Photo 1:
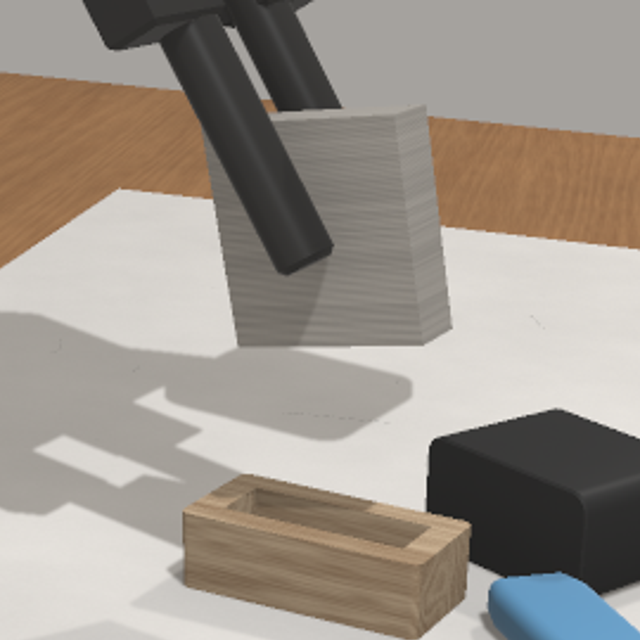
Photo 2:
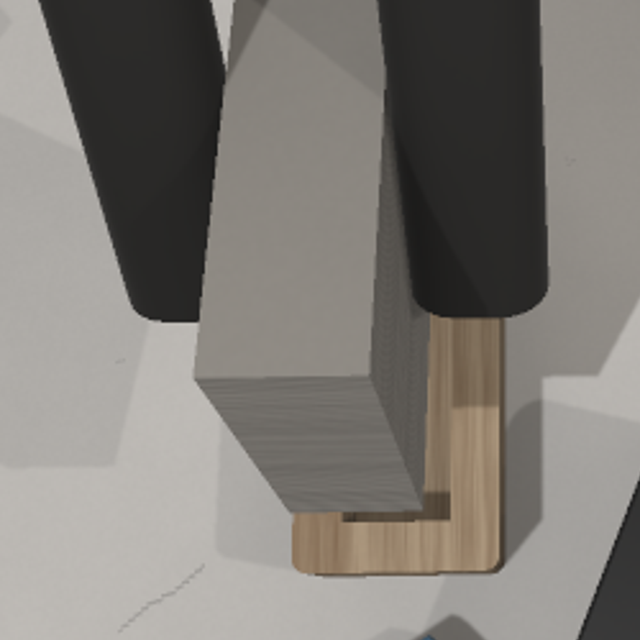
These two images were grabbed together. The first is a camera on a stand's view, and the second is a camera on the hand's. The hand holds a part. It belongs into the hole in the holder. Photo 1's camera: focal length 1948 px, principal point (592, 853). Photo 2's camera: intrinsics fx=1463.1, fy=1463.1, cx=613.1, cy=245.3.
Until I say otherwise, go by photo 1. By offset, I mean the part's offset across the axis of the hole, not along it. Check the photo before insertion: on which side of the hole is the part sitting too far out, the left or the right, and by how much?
The right, 2.2 mm
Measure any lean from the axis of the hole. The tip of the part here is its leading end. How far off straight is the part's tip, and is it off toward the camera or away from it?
4.6°, toward the camera
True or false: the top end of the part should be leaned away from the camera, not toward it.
False
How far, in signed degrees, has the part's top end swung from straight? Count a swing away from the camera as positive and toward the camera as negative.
+4.6°
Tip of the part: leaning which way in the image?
Right
